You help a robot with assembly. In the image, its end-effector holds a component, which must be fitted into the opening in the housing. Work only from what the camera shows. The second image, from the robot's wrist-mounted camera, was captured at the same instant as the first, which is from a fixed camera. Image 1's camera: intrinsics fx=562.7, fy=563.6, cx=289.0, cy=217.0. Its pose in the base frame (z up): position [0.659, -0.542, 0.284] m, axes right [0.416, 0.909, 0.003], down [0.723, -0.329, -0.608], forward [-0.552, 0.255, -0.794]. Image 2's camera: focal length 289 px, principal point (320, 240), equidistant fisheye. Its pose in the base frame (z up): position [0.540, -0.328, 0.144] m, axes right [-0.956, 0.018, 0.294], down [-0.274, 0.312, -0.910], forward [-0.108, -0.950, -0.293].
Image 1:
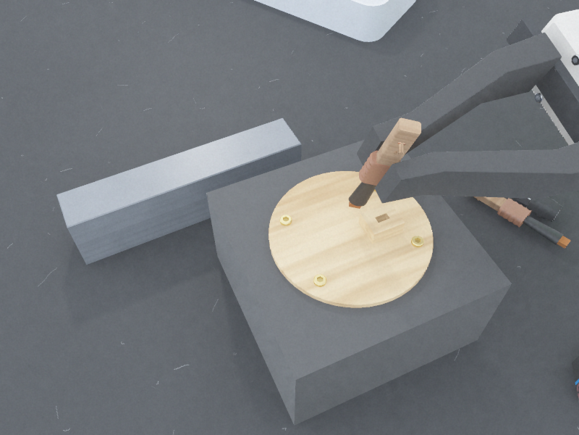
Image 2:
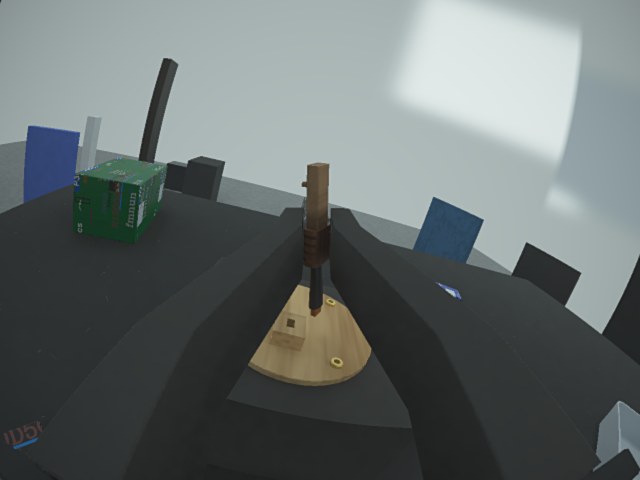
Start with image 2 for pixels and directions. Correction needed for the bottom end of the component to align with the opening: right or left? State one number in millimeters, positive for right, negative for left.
-9

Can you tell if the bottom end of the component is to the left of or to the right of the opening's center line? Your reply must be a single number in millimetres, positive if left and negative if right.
-9
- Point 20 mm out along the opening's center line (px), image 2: (303, 284)
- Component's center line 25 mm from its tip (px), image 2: (316, 266)

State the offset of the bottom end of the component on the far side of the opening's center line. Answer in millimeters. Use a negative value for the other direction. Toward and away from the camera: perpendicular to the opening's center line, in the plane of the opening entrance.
11

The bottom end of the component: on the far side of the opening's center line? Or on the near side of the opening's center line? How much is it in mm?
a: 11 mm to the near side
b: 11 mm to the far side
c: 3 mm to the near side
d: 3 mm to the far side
b
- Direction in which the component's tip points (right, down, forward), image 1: [-0.20, 0.41, 0.89]
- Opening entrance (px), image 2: (290, 323)
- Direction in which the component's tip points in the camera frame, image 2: [-0.02, 0.92, 0.40]
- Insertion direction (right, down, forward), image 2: [-0.29, 0.91, 0.29]
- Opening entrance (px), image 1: (382, 217)
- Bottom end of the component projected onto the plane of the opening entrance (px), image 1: (353, 208)

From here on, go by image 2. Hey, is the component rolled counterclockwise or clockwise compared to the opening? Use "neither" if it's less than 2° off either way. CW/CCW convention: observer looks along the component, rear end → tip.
Clockwise
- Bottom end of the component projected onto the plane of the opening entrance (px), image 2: (314, 317)
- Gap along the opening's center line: 2 mm
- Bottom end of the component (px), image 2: (315, 313)

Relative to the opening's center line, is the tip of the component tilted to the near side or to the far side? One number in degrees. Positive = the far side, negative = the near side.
8

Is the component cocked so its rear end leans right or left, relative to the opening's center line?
Left

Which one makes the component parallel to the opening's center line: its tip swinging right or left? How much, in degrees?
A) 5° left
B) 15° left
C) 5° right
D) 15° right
B
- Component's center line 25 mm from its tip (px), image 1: (371, 180)
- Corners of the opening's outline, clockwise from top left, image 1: (374, 217), (386, 213), (390, 218), (378, 222)
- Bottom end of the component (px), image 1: (354, 205)
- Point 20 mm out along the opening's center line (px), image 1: (388, 190)

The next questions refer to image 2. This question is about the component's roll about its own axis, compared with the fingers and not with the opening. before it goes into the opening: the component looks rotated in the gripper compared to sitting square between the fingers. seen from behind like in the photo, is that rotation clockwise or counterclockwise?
clockwise

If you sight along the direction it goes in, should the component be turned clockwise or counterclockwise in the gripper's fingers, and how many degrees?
Counterclockwise, 30 degrees
